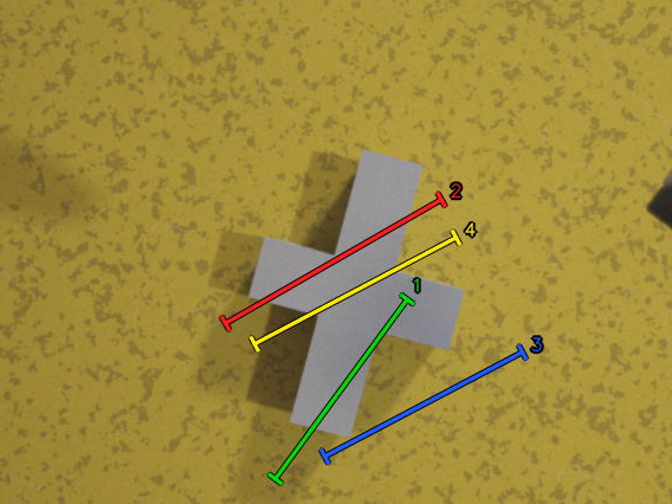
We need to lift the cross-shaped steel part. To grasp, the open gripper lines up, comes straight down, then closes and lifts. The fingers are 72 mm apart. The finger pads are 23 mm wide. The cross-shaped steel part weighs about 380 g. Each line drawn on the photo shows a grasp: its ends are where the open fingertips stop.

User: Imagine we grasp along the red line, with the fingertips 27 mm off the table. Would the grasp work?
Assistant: No.
